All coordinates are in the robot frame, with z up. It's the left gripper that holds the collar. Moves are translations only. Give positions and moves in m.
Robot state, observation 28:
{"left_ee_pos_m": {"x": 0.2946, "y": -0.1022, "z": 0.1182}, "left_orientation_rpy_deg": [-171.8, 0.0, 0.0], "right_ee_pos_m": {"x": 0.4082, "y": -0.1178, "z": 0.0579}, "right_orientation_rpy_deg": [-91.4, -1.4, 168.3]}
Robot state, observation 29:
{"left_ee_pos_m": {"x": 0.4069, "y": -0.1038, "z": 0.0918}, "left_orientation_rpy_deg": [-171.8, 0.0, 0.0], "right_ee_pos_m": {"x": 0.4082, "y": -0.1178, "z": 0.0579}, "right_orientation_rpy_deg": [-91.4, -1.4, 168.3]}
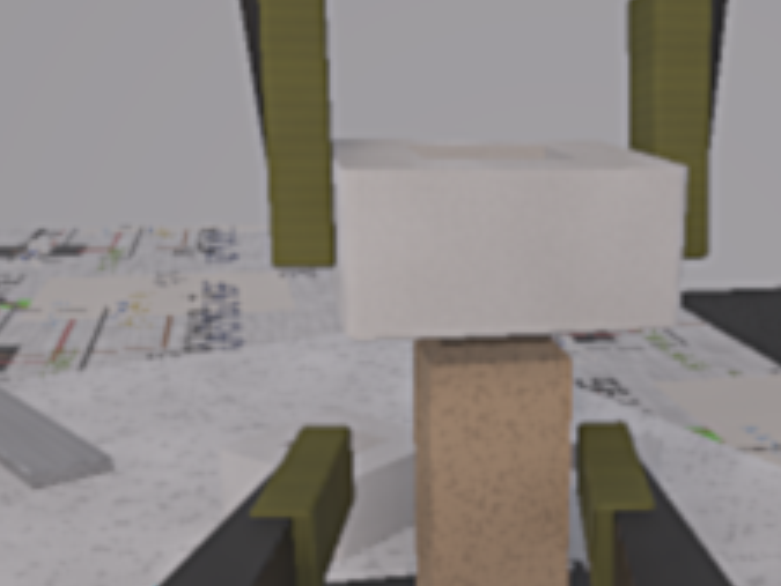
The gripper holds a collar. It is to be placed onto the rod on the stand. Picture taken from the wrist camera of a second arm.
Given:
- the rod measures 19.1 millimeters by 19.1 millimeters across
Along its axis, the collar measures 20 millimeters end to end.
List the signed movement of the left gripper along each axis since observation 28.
{"x": 0.1123, "y": -0.0016, "z": -0.0264}
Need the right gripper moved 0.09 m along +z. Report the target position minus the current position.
{"x": 0.0000, "y": 0.0000, "z": 0.0900}
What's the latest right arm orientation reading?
[-91.4, -1.4, 168.3]
